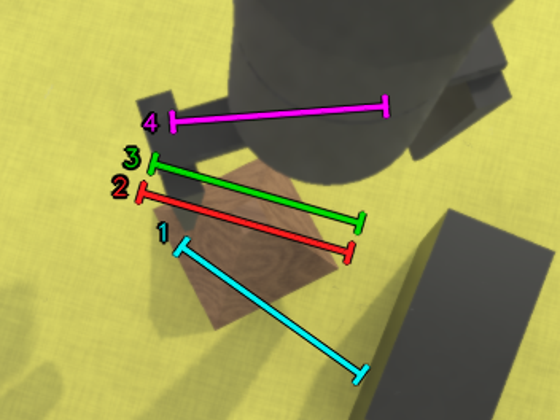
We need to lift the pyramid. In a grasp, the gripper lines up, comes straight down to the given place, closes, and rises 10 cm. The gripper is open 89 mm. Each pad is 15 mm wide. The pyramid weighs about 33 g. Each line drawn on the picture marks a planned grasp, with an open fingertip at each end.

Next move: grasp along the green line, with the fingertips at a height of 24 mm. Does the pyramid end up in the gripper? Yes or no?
No
